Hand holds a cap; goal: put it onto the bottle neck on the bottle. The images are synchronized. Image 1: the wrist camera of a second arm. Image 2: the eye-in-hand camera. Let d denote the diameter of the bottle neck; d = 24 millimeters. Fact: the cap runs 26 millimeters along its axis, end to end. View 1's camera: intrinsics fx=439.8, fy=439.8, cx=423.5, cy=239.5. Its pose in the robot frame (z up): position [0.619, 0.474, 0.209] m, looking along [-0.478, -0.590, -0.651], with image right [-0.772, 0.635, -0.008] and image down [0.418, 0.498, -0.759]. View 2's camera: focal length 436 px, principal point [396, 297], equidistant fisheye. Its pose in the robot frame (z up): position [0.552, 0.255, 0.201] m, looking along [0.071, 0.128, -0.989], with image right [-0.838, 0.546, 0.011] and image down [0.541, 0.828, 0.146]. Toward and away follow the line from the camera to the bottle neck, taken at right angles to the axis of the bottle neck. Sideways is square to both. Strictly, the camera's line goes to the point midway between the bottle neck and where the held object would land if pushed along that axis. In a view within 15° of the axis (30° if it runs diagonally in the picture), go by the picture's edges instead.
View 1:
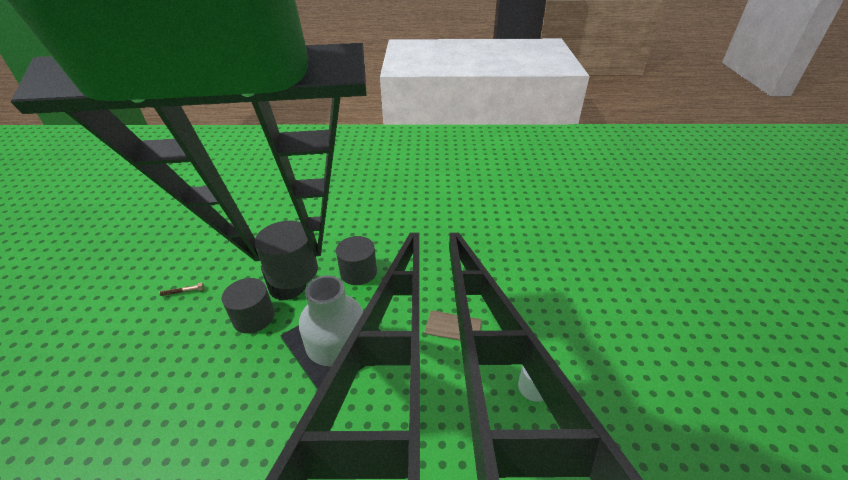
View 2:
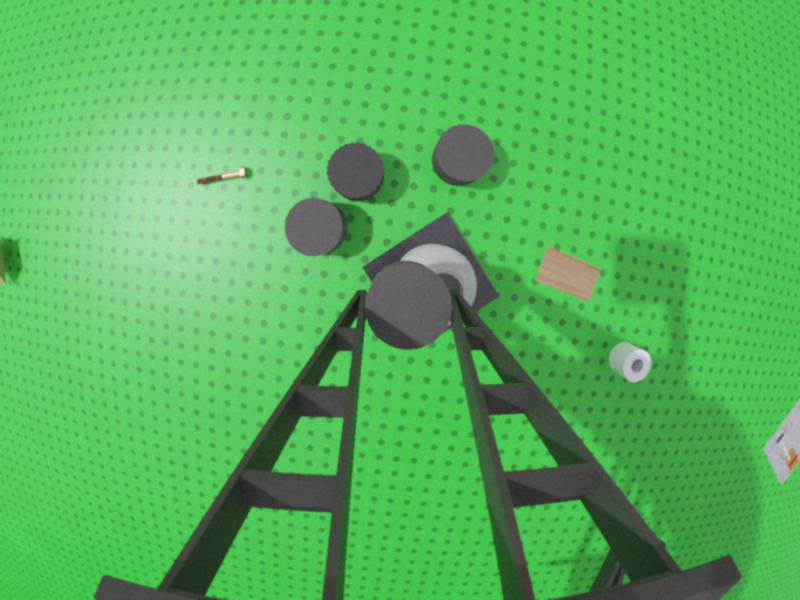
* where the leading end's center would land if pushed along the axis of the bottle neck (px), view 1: [297, 289]

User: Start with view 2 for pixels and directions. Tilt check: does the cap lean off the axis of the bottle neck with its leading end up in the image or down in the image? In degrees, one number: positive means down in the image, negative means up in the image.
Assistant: 1.1
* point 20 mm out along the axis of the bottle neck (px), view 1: [319, 265]

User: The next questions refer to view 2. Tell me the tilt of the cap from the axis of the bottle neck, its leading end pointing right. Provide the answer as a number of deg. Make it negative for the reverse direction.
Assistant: 0.0
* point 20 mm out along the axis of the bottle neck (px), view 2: [447, 302]
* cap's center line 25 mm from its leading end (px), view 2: [408, 306]

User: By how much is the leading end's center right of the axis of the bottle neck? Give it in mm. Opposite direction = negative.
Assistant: -17

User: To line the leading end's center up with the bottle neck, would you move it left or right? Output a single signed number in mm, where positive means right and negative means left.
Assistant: 17
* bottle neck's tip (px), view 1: [324, 288]
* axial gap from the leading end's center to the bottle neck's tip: 16 mm
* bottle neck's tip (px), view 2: [442, 295]
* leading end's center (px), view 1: [292, 271]
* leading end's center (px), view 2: [406, 297]

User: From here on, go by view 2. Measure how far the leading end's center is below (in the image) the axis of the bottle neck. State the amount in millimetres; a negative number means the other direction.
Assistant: -1
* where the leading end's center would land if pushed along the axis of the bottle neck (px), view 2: [404, 292]

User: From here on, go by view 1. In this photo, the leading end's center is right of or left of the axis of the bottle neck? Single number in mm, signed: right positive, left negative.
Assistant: -16

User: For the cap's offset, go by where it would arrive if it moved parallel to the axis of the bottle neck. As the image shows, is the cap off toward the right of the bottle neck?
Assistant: No
